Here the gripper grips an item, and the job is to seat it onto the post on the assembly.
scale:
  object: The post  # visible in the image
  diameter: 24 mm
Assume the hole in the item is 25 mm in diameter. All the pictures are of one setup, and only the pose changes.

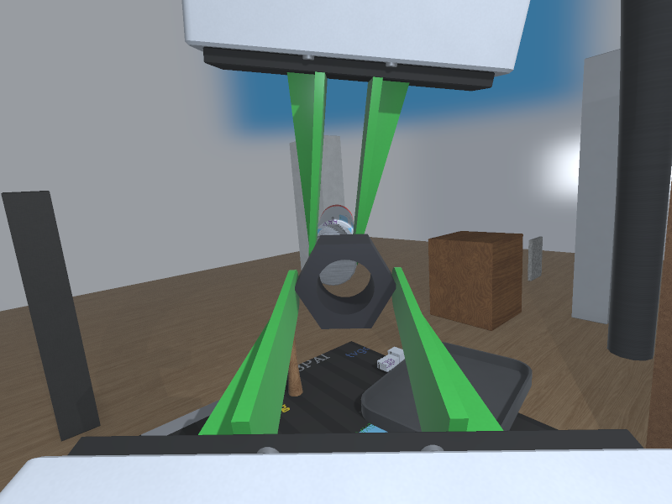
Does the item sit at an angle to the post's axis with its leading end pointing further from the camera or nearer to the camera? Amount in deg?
0°

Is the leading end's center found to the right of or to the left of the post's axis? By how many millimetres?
right, 6.1 mm

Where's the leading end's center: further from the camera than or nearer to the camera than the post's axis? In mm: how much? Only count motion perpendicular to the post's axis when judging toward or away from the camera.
further, 3.7 mm

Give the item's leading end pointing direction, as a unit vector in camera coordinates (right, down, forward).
[0.02, -0.25, 0.97]

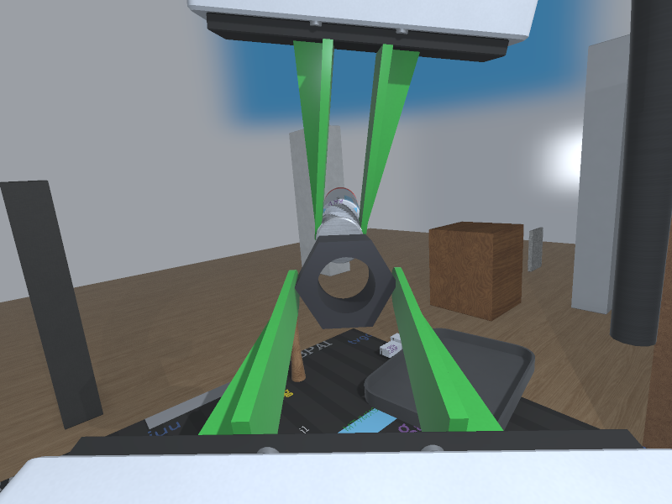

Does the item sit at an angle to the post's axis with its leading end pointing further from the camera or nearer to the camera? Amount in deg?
further, 5°

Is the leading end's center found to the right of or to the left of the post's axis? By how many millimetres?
right, 1.7 mm

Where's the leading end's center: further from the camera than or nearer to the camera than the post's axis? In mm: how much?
further, 15.7 mm

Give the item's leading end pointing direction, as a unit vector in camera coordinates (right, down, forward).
[-0.05, -0.19, 0.98]

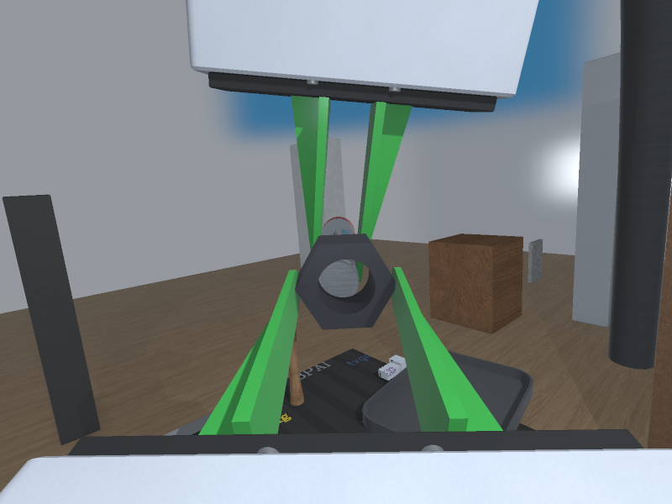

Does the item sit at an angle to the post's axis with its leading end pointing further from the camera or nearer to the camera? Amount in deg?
0°

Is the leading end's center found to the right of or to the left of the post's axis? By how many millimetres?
right, 3.4 mm

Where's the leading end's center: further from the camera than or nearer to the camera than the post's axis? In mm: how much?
nearer, 5.6 mm

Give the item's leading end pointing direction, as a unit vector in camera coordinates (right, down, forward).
[-0.05, -0.24, 0.97]

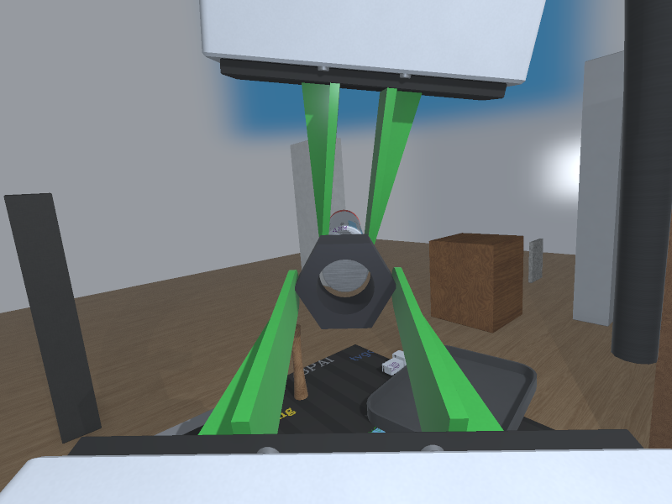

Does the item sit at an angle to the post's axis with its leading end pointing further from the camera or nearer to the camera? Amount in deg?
0°

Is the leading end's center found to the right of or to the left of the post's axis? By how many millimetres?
left, 0.1 mm

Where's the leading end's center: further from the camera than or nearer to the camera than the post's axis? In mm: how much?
0.0 mm

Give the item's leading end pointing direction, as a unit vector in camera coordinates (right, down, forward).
[0.02, -0.24, 0.97]

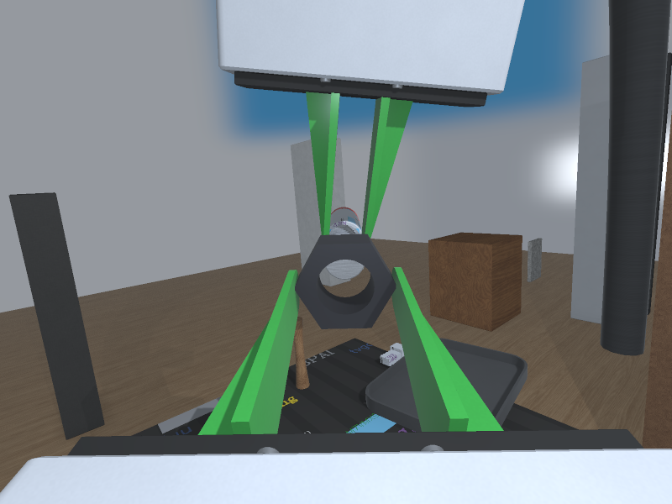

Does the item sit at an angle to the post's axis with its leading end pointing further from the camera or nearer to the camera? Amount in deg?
0°

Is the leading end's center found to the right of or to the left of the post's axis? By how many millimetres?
0.0 mm

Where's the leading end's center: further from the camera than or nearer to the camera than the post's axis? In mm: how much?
0.0 mm

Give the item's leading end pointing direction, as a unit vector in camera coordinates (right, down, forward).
[0.02, -0.24, 0.97]

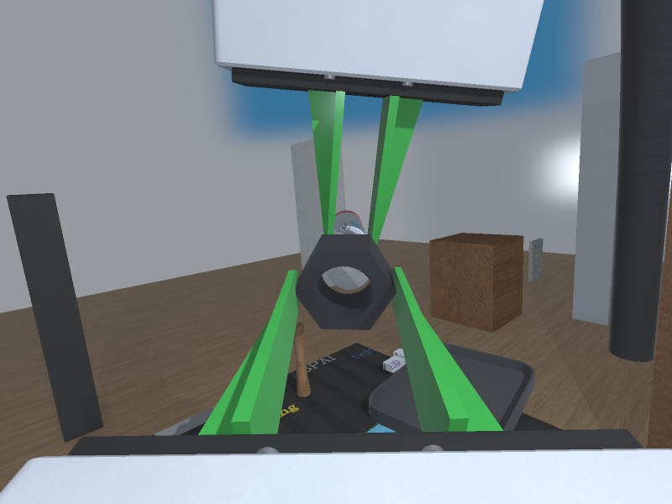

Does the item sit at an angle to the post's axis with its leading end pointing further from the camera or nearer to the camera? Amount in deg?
nearer, 9°

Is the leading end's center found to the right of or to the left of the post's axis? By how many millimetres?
left, 1.3 mm

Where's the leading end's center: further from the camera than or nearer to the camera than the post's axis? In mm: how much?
nearer, 2.7 mm

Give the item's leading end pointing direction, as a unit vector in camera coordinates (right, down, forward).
[0.09, -0.40, 0.91]

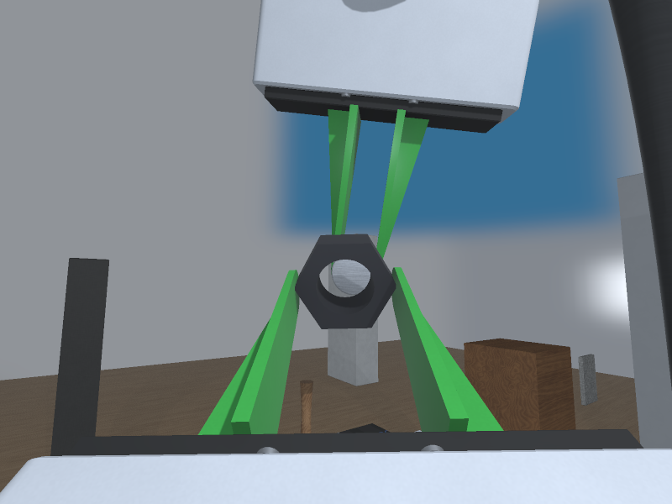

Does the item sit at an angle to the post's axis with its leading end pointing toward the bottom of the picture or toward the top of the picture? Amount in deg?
up, 16°

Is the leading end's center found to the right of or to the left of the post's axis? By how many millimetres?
left, 3.2 mm

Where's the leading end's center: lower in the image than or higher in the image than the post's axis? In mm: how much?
0.0 mm

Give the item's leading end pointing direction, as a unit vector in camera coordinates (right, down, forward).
[0.02, -0.24, 0.97]
